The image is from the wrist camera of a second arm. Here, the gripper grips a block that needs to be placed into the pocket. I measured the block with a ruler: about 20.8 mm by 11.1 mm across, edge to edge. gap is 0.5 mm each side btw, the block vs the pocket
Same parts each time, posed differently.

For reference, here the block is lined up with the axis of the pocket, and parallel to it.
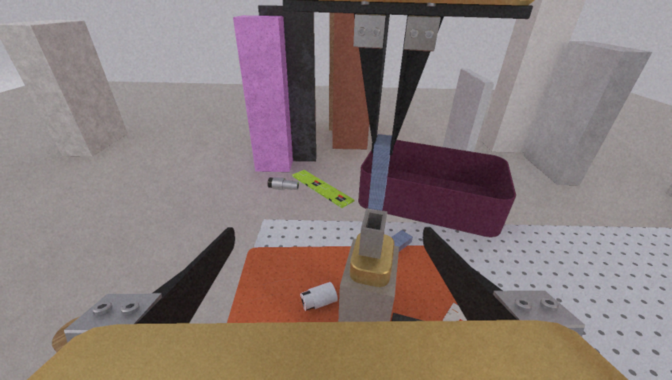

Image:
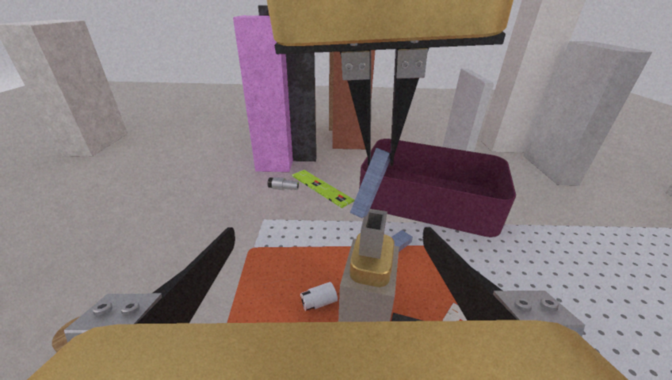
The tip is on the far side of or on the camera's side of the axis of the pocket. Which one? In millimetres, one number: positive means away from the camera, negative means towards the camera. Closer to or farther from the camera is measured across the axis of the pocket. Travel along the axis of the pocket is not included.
-6.3
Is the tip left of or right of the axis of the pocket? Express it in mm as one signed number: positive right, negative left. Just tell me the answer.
-13.8
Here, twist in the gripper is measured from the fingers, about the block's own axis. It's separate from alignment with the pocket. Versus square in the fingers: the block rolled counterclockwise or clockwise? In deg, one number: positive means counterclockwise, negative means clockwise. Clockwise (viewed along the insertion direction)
-8
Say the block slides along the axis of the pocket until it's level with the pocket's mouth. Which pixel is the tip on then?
(357, 222)
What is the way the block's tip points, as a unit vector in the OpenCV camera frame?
[-0.37, 0.92, 0.12]
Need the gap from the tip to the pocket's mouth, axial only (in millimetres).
8.6
